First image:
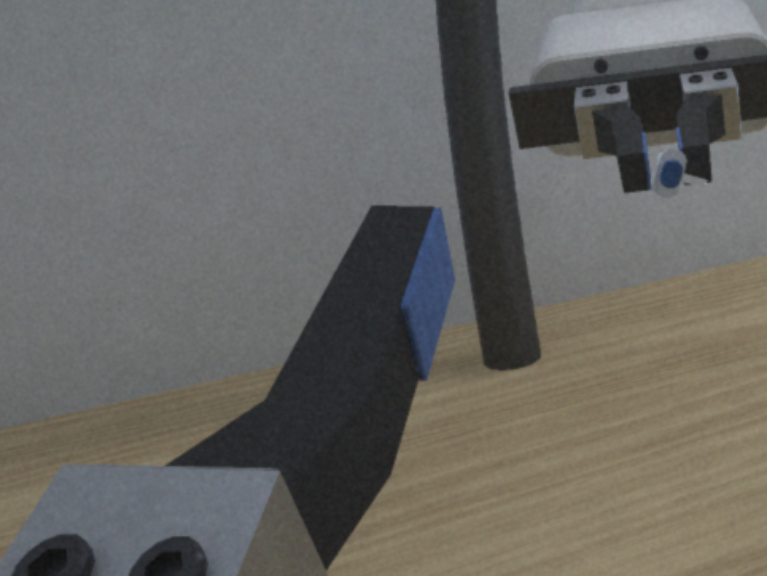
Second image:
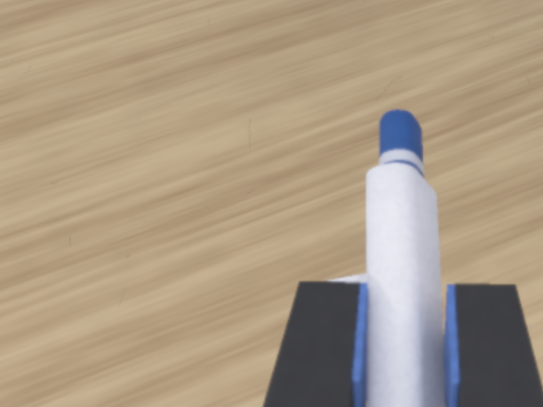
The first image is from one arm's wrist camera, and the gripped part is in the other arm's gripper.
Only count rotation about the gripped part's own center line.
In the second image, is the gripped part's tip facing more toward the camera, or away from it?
Away

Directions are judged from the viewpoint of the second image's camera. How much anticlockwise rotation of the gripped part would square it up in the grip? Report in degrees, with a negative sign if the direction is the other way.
-23

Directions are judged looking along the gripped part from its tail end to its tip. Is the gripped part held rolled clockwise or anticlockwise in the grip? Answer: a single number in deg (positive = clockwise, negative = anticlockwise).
-23
